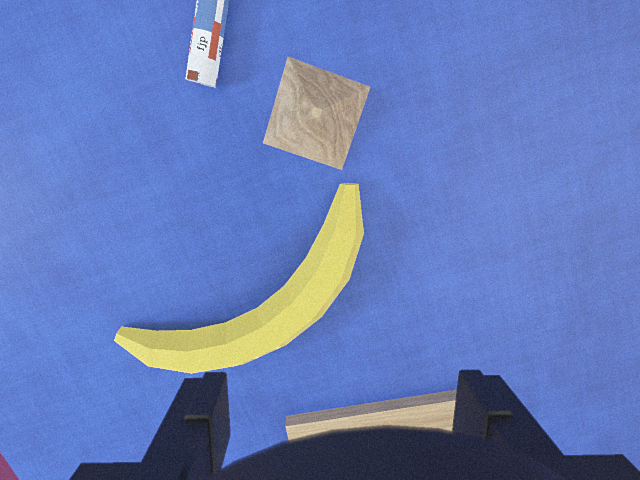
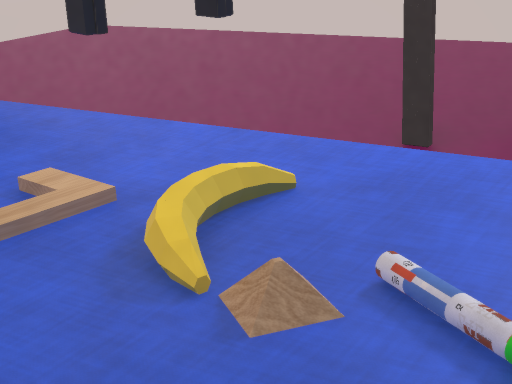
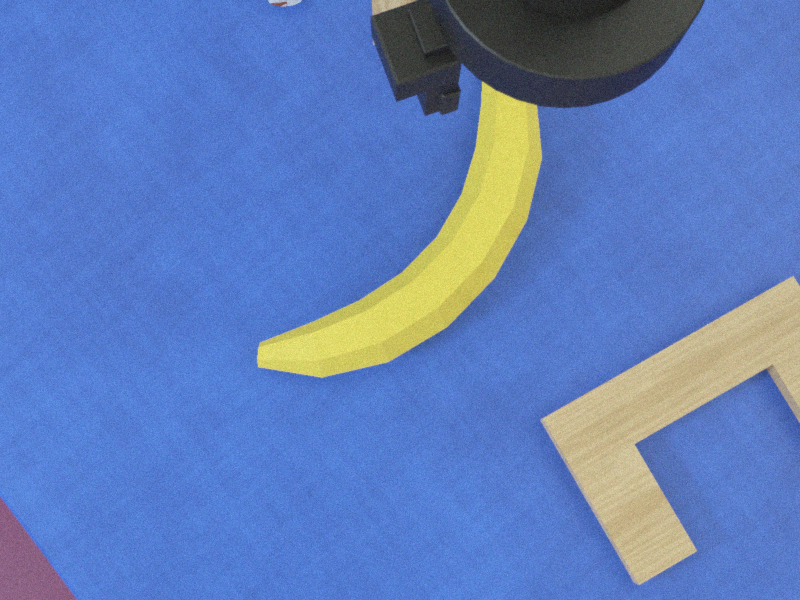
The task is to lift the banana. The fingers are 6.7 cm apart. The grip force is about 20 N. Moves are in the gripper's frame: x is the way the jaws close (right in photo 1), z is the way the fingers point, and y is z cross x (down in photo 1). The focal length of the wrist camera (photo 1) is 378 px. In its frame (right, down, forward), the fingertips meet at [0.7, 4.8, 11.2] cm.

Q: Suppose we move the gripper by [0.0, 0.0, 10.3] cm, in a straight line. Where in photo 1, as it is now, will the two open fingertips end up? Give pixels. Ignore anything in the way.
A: [267, 278] and [386, 278]

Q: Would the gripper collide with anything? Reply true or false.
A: false
